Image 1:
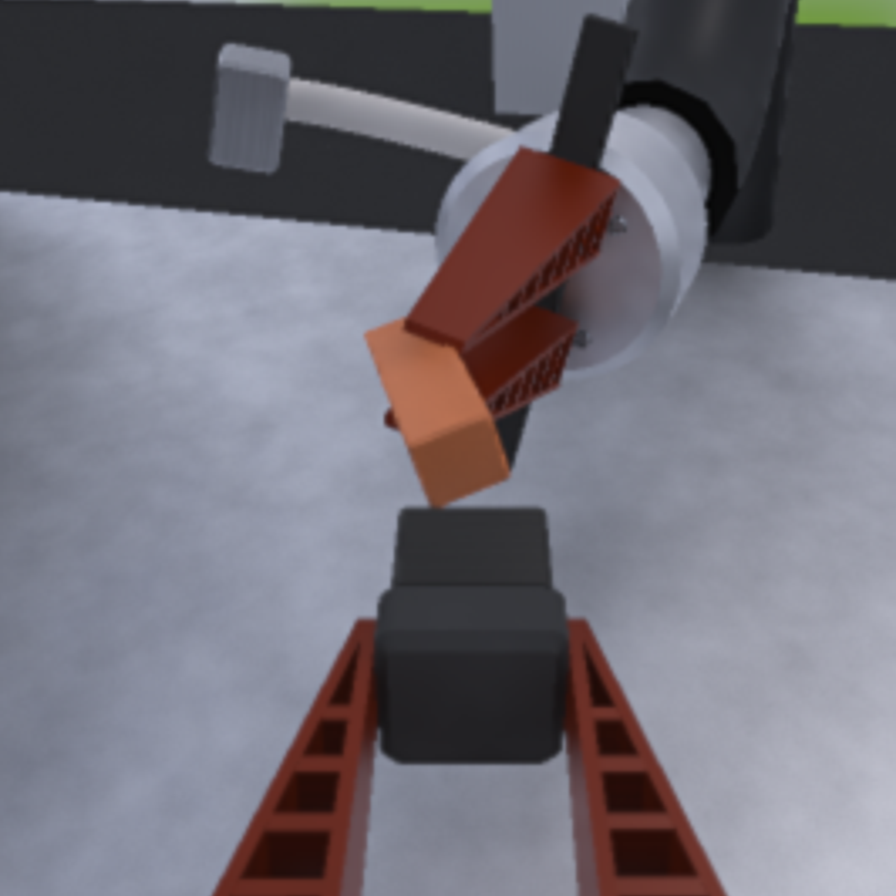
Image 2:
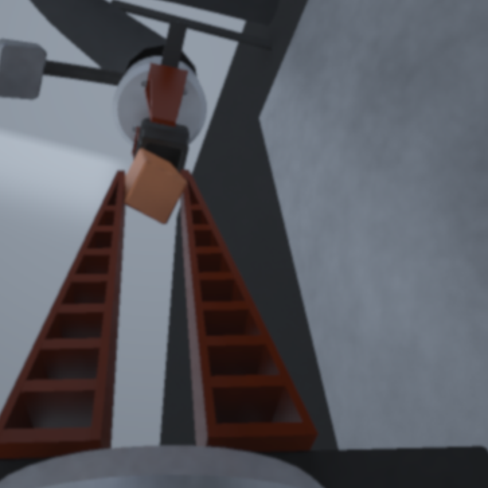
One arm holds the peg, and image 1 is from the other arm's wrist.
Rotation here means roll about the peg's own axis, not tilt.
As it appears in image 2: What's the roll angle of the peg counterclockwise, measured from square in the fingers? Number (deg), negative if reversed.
-28.0
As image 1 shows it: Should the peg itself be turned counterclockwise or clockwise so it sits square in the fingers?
Clockwise
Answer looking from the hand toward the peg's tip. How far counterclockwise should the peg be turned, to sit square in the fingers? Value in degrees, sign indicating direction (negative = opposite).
28.0
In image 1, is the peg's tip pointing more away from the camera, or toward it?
Toward
